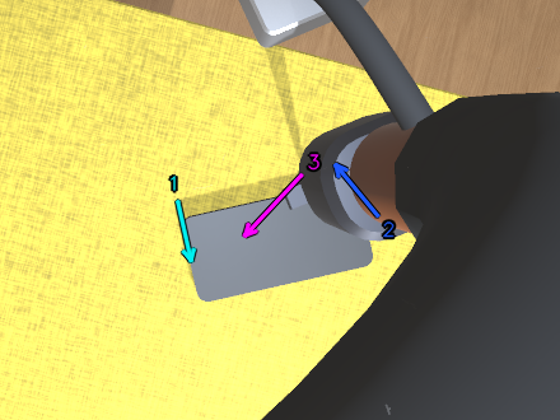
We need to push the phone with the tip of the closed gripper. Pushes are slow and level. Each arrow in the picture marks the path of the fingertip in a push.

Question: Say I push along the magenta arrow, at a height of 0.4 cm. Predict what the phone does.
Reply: It slides, and turns counterclockwise by about 15° (seen from above).
